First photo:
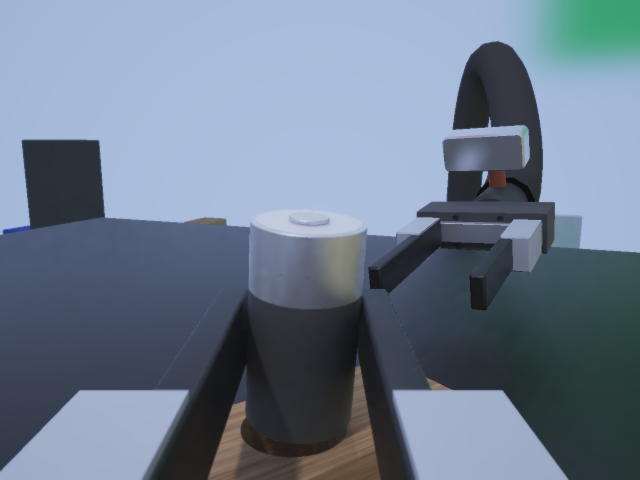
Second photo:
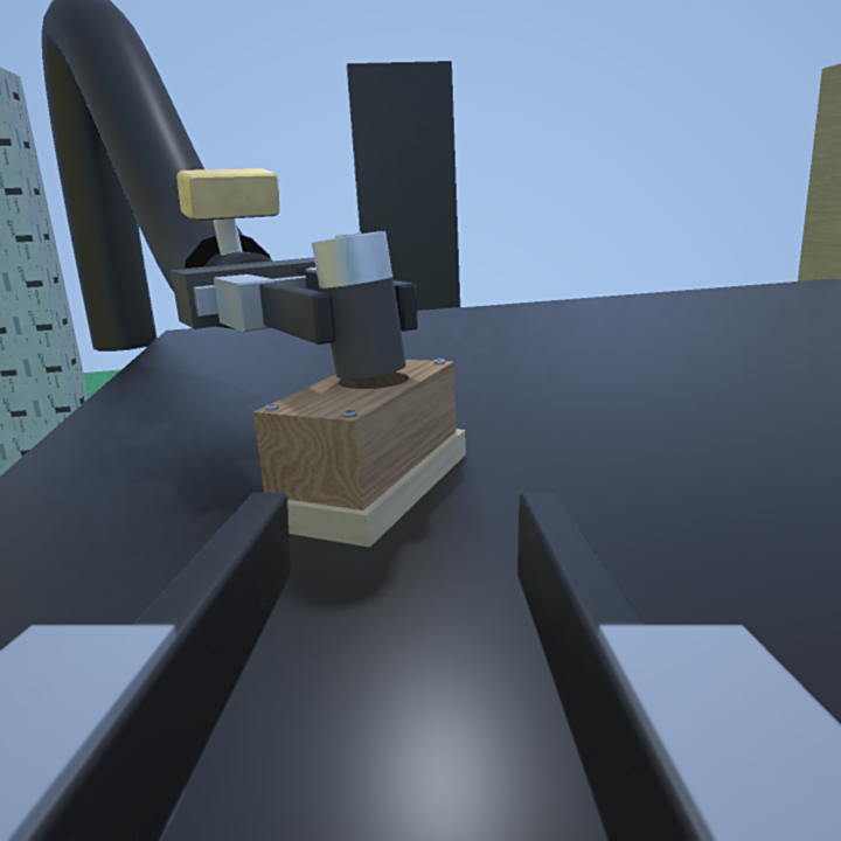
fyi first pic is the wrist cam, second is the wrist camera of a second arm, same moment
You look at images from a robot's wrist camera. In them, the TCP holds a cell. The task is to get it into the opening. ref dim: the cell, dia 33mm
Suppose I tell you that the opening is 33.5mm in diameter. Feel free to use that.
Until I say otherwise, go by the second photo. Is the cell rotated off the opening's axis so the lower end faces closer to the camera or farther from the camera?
Closer
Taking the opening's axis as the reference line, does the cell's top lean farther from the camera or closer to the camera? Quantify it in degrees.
Farther, 3°
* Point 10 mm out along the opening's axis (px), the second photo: [372, 358]
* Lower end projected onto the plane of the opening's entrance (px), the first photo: [298, 424]
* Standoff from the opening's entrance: 4.5 mm
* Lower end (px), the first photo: [298, 411]
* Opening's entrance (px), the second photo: [373, 379]
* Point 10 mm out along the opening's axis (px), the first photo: [294, 396]
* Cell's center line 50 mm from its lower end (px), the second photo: [352, 261]
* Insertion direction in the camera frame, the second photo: [0.05, 0.95, 0.31]
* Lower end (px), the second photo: [371, 371]
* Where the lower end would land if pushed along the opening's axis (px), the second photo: [372, 380]
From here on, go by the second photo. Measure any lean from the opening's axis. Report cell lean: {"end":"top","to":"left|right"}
{"end":"top","to":"left"}
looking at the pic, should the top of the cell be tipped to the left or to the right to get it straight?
right
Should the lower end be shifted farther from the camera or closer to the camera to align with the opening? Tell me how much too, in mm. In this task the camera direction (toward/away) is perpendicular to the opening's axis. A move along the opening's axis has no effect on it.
Farther, 1.2 mm
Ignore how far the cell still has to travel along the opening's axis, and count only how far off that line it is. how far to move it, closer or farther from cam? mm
farther, 1.2 mm
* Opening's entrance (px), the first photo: [294, 425]
